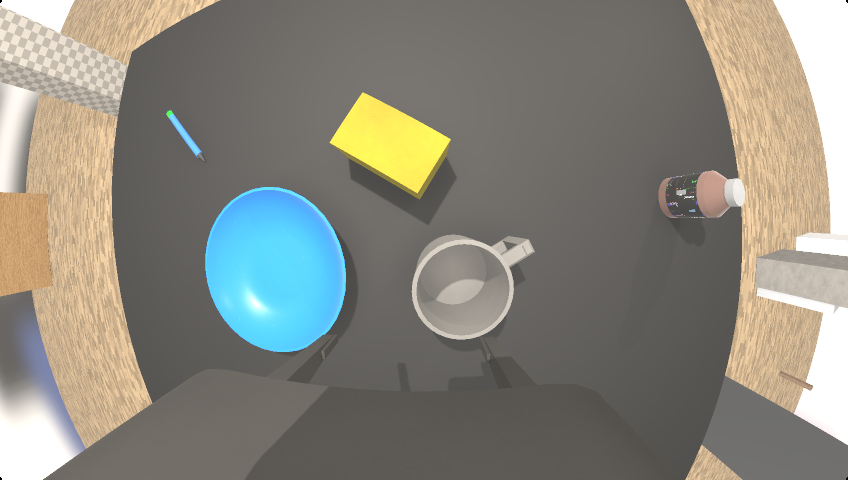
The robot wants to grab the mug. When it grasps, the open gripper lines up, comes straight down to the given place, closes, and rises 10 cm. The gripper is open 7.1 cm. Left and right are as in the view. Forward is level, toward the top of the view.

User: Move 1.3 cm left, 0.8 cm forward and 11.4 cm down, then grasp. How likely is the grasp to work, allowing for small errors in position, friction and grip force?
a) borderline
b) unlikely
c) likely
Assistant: c
